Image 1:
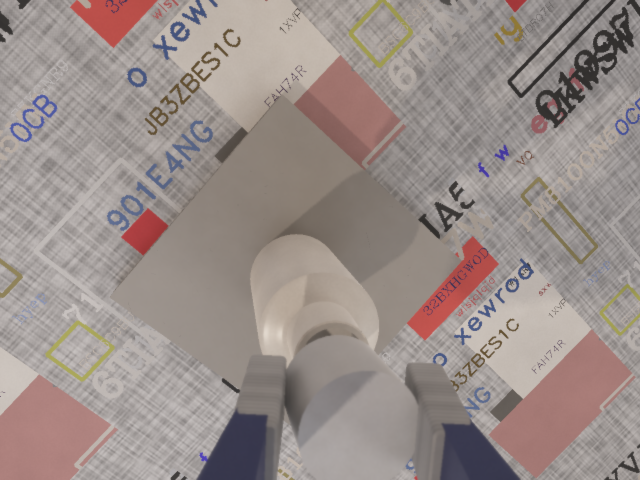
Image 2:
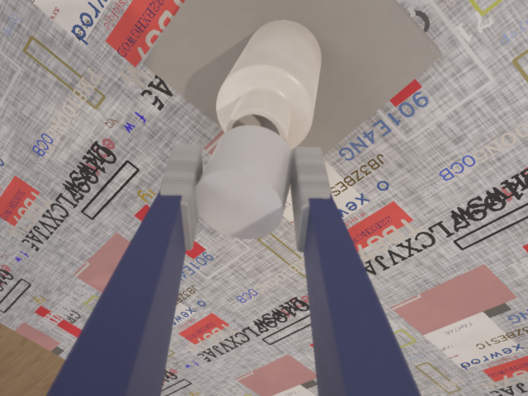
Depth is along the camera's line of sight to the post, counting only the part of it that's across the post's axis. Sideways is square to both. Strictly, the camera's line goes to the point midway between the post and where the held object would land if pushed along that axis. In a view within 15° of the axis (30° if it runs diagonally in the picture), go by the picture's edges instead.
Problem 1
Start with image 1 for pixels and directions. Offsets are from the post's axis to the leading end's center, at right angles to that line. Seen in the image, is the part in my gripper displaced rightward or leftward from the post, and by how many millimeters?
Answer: Leftward, 3 mm
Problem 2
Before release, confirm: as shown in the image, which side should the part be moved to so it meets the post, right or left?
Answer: Right
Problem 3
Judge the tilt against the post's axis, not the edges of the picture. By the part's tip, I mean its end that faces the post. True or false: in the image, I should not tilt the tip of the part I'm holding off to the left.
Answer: True
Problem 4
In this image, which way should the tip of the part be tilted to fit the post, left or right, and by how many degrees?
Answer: Right, 3 degrees
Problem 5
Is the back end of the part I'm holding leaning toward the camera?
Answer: Yes.
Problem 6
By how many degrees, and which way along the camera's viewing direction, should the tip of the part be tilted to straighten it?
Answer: 3° toward the camera
